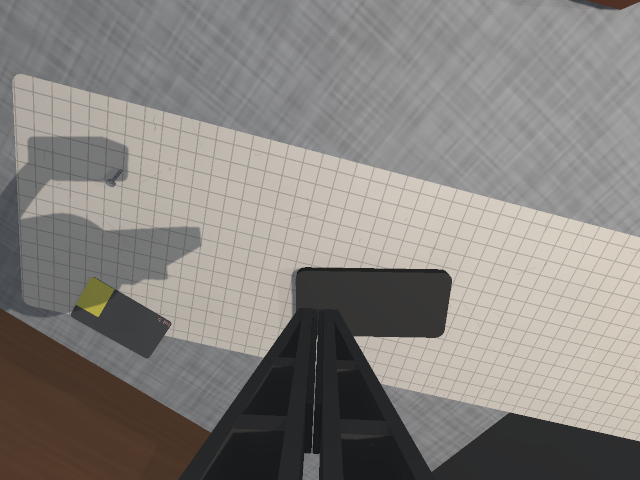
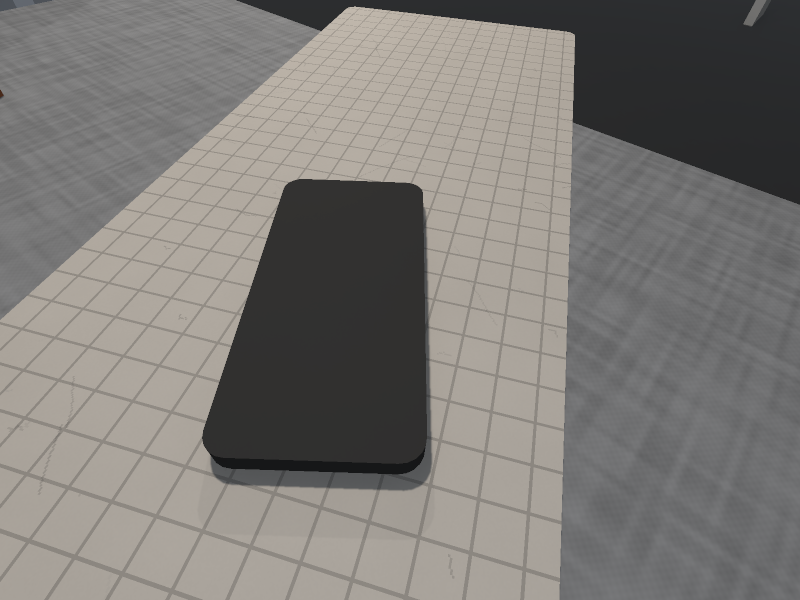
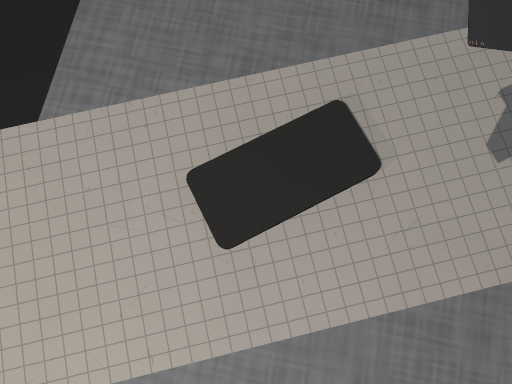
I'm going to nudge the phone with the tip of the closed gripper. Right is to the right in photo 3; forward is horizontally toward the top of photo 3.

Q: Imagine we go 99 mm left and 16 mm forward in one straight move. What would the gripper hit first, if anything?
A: Nothing
